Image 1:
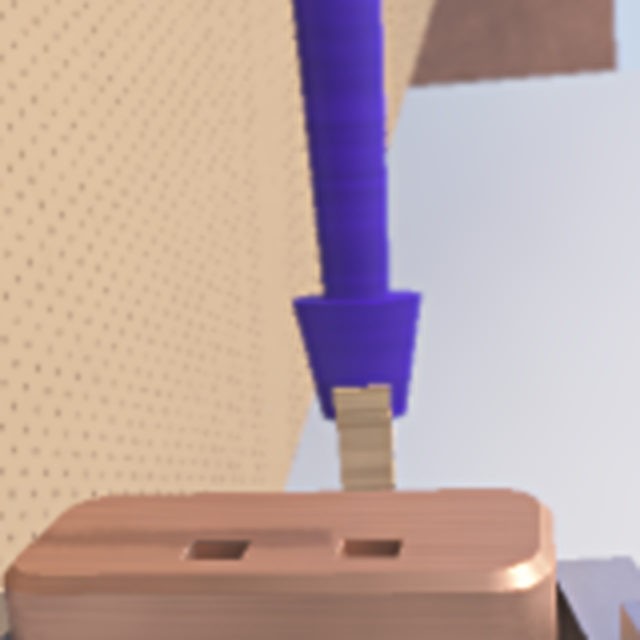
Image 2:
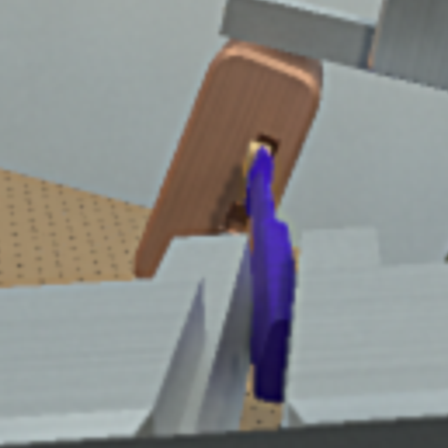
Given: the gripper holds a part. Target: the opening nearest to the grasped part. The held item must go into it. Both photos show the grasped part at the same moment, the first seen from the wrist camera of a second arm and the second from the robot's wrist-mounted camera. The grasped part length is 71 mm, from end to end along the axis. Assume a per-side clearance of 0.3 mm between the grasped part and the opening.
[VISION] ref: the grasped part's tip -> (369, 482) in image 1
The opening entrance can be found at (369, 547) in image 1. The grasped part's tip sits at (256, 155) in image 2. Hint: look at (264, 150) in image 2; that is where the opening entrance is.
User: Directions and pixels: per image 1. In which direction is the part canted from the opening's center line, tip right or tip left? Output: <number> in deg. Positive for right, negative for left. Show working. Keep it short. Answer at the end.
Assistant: Tip at (369, 482)
30 mm back along its center line: (343, 107)
If it were straight, that would be at (340, 102)
The difference has a component of 2.8 px right
At about 13.81 px/mm, that's 2.8 / 13.81 = 0.2 mm
Its tail end leans asin(0.2 / 30) = 0° that way
=> 0
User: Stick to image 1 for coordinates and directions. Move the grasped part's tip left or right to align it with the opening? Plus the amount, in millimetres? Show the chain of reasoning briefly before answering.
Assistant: Tip at (369, 482), opening at (369, 547)
Gap along the axis ≈ 5.2 mm
Pushed straight in, it lands at (373, 542)
Its miss has a component of 4.6 px right
Scale that way ≈ 12.33 px/mm
Offset = 4.6 / 12.33 = 0.4 mm
=> 0.4 mm left
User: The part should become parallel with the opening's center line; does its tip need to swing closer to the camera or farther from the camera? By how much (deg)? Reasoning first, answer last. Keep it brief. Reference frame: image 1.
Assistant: If it were straight, the part would be seen about 69° from end-on
It's seen about 62° from end-on
Its tail end leans 69 - 62 = 7° closer to the camera, so its tip points farther from the camera
=> 7° closer
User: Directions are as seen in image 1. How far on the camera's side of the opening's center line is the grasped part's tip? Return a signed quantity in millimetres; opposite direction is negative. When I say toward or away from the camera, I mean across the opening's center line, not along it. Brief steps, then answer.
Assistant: Image 1: tip at (369, 482), opening at (369, 547)
Image 2: tip at (256, 155), opening at (264, 150)
Let g be the gap along the axis, d the offset away from image 1's camera, and s the offset to the right in image 1
s ≈ 0.4 mm
In image 1 it looks 5.2 mm out along the axis: 0.91 g + 0.4 d = 5.2
In image 2 it looks -1.1 mm across the axis (right is positive): -0.99 d - 0.1 s = -1.1
Solving: g = 5.2 mm, d = 1.1 mm
=> -1.1
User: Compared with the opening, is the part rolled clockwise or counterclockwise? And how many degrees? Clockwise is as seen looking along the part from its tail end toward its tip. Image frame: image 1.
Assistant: Unclear from this view: probably between 5° clockwise and 27° counterclockwise. I'd look again from closer, or from another side.
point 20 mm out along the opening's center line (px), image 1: (351, 306)
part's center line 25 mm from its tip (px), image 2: (261, 204)
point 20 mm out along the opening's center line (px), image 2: (254, 185)
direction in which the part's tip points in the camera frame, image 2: [-0.16, -0.17, 0.97]
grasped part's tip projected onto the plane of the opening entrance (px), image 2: (258, 147)
